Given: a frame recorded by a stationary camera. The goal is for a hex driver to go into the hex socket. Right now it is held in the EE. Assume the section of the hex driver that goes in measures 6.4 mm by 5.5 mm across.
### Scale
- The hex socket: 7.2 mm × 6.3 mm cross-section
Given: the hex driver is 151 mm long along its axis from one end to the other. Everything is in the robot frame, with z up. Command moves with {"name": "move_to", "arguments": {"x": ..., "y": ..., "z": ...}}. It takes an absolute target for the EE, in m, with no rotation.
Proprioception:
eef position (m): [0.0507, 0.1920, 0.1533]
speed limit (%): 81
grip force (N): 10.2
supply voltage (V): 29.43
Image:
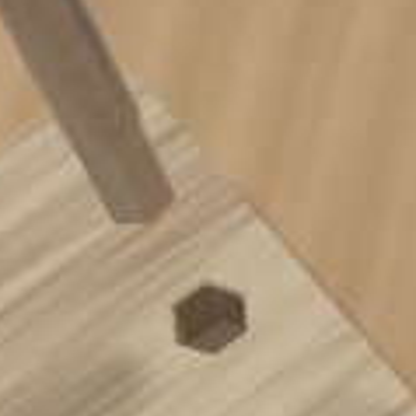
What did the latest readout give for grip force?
10.2 N
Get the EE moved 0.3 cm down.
{"name": "move_to", "arguments": {"x": 0.0507, "y": 0.1920, "z": 0.1503}}
